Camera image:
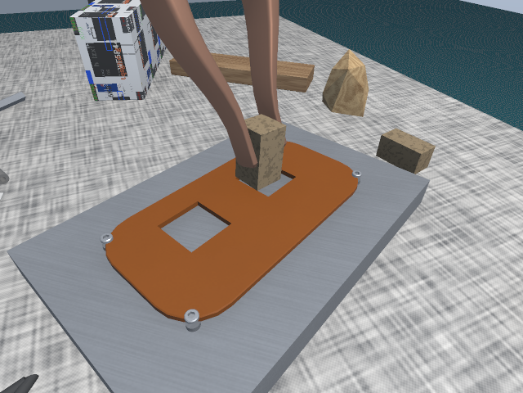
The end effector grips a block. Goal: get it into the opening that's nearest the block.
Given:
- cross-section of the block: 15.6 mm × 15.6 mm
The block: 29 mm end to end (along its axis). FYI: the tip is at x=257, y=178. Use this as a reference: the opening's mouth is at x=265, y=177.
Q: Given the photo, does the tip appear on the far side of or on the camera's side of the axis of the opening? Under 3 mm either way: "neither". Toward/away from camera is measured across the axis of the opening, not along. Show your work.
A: Tip at x=257, y=178, opening at x=265, y=177
Gap along the axis ≈ 3.0 mm
Pushed straight in, it lands at x=257, y=183
Its miss has a component of 5.8 px towards the camera
Scale that way ≈ 1.18 px/mm
Offset = 5.8 / 1.18 = 4.9 mm
Answer: camera's side
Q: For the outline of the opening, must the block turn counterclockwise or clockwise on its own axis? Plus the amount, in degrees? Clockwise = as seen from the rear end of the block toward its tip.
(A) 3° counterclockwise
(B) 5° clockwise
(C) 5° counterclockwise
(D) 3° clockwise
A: C
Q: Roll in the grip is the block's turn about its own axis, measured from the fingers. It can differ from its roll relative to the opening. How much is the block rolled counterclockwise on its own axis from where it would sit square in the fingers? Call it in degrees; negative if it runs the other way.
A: -5
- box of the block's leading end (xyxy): [235, 166, 280, 191]
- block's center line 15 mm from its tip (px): x=259, y=151
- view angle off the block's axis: 57°
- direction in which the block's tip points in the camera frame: [-0.06, 0.81, 0.59]
